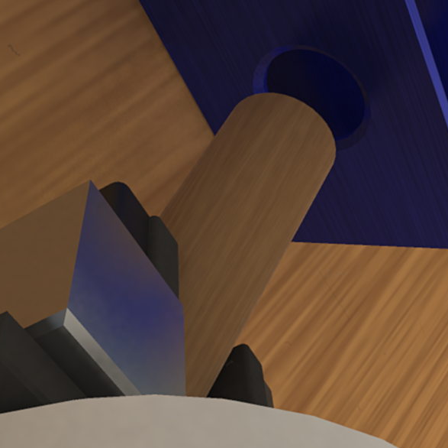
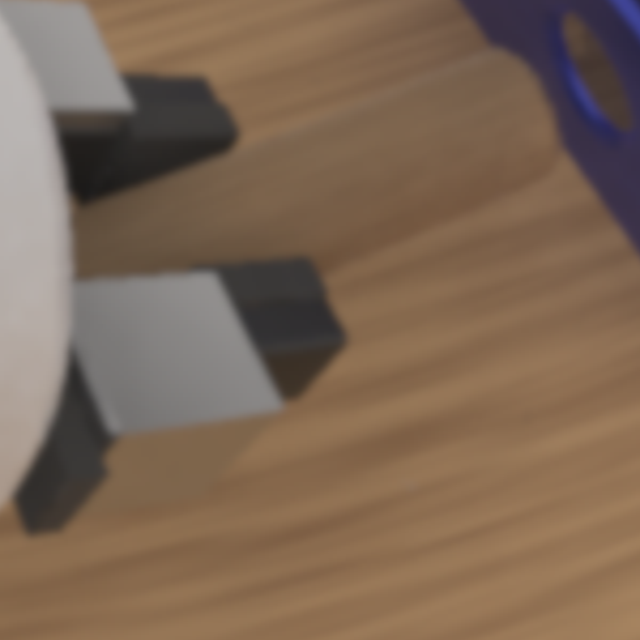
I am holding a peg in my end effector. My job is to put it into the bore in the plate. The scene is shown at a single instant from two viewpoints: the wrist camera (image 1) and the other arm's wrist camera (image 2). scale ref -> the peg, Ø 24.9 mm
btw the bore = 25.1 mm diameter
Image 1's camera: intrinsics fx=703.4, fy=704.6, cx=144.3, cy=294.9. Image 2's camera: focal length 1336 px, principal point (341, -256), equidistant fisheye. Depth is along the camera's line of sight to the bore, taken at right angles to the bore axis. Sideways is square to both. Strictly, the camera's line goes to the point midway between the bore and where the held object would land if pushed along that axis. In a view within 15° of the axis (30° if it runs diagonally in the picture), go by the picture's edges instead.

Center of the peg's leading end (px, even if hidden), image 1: (283, 135)
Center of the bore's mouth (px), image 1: (309, 101)
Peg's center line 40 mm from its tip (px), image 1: (204, 264)
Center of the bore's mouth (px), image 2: (587, 79)
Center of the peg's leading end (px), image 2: (528, 109)
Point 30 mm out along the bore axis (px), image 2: (441, 153)
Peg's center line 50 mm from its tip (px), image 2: (268, 218)
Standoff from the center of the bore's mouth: 1.2 cm
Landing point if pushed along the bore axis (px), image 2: (587, 78)
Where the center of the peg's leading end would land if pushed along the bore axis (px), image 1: (309, 101)
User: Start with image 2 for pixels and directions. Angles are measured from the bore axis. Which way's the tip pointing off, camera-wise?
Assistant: Away from the camera.
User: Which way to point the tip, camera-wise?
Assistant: Toward the camera.
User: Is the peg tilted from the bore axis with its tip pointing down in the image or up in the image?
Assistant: Down
